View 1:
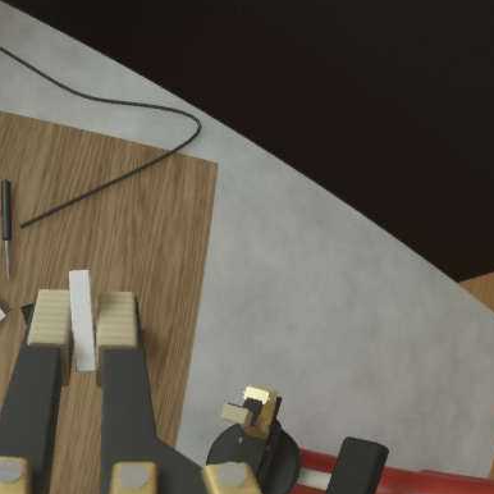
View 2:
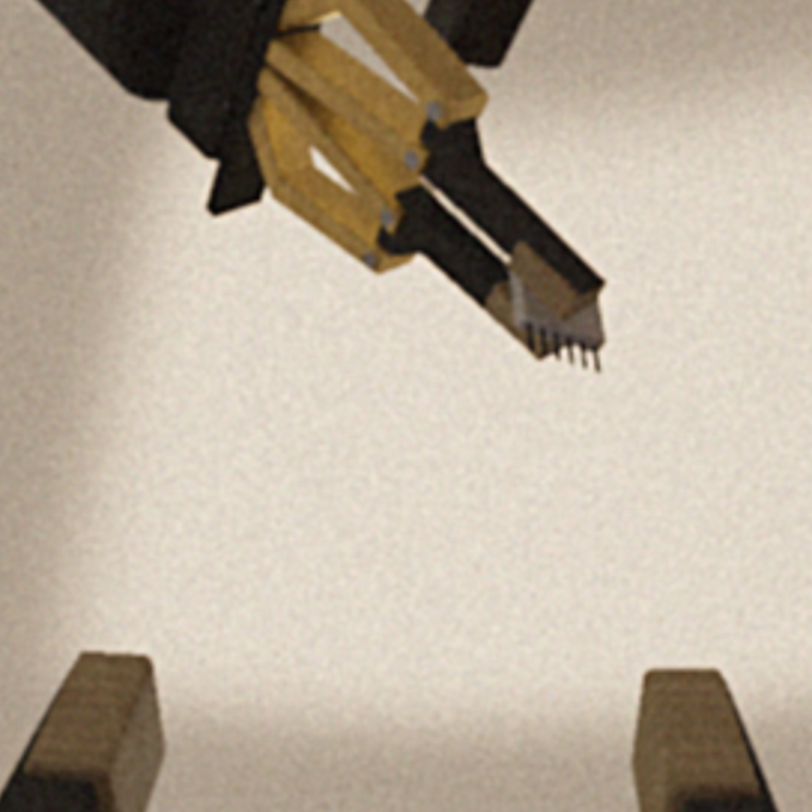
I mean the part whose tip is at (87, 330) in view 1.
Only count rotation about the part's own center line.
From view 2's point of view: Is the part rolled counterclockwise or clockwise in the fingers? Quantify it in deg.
6 degrees clockwise

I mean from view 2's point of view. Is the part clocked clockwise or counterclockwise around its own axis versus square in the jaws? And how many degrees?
6 degrees clockwise

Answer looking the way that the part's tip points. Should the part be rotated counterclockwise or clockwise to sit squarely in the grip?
Clockwise
